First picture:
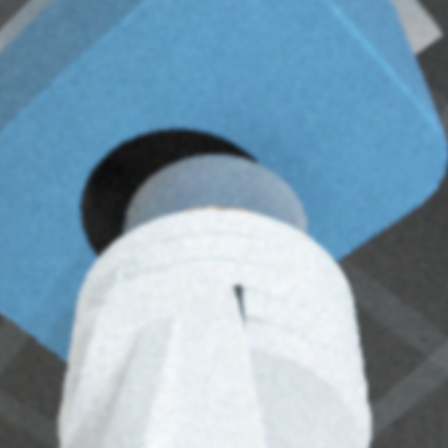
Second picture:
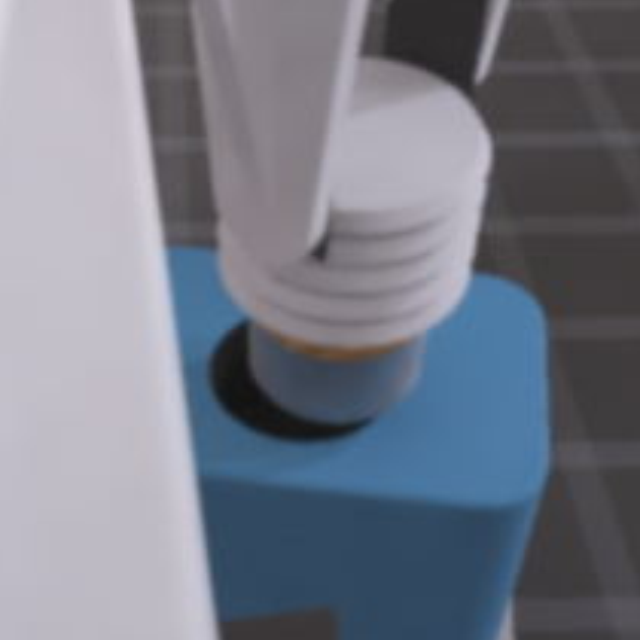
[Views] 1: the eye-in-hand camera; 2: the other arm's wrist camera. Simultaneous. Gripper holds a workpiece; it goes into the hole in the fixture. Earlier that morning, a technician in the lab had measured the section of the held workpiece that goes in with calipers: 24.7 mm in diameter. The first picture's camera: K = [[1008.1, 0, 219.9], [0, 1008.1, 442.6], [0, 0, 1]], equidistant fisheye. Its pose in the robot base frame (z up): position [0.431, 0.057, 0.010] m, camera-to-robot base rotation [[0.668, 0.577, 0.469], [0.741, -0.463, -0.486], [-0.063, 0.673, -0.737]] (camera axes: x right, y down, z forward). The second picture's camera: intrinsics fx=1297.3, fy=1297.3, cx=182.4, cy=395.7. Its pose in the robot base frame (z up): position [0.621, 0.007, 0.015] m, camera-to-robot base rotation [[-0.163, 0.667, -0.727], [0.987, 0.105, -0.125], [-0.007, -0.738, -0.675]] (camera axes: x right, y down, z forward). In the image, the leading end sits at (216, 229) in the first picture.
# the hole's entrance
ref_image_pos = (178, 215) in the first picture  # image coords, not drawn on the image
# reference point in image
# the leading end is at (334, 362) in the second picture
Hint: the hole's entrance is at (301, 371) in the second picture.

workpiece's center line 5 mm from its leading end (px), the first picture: (215, 250)
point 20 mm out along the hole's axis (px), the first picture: (173, 302)
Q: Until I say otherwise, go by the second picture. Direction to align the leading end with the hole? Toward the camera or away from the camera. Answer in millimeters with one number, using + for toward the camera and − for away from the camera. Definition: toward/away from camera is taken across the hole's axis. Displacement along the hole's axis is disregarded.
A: -3
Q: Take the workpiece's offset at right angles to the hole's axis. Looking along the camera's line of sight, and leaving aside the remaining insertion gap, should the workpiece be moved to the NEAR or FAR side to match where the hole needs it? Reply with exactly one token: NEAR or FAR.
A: FAR
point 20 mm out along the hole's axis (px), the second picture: (308, 272)
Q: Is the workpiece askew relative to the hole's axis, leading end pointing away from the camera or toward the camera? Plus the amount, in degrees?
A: 0 degrees
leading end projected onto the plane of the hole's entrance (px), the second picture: (331, 387)
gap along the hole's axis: 5 mm
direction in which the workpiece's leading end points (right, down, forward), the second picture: [0.03, 0.67, 0.74]
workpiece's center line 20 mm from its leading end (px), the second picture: (343, 259)
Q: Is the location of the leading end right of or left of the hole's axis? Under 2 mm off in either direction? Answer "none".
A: right
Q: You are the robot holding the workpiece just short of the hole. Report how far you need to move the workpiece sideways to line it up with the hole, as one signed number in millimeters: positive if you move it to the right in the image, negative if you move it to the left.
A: -5 mm
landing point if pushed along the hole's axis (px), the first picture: (216, 207)
